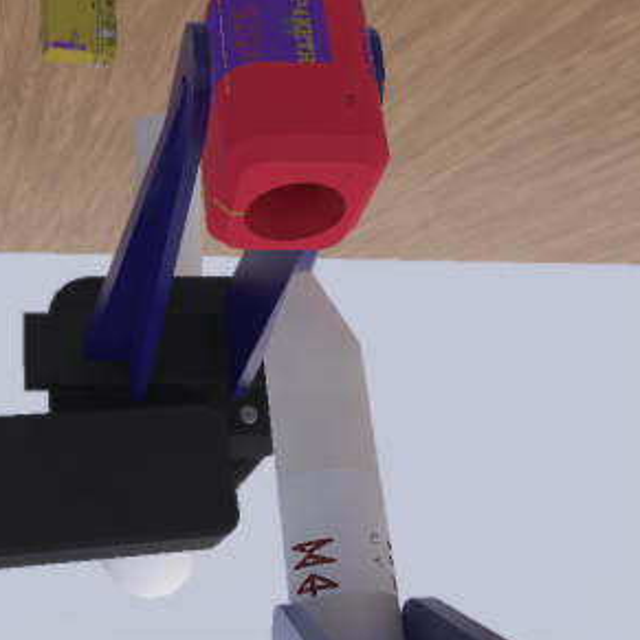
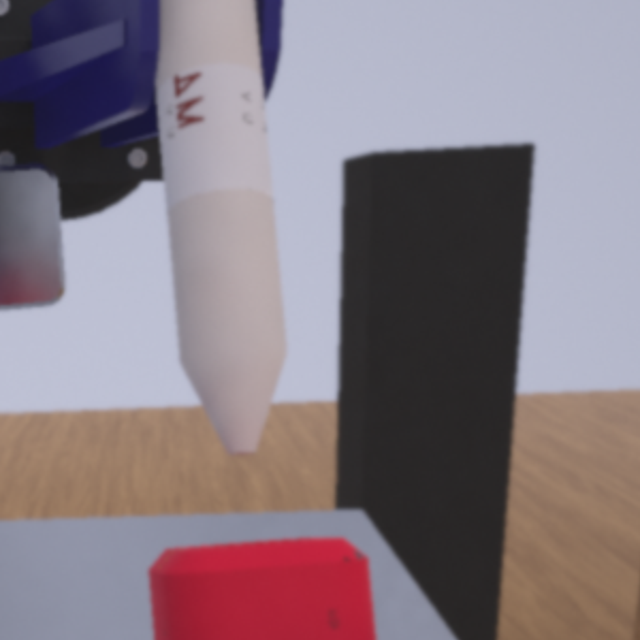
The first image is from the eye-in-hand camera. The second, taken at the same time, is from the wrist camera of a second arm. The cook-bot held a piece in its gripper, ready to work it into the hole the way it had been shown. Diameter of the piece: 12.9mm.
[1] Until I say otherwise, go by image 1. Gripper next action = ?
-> It's lined up and straight, so push it straight in.
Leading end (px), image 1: (302, 277)
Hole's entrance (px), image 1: (294, 213)
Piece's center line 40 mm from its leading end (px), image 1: (338, 562)
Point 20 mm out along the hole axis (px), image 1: (310, 338)
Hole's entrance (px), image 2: (251, 543)
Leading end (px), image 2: (241, 453)
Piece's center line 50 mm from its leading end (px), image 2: (205, 51)
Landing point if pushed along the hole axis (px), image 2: (249, 543)
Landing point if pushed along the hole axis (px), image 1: (294, 212)
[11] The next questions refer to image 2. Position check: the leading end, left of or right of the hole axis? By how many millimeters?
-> Left, 0.2 mm
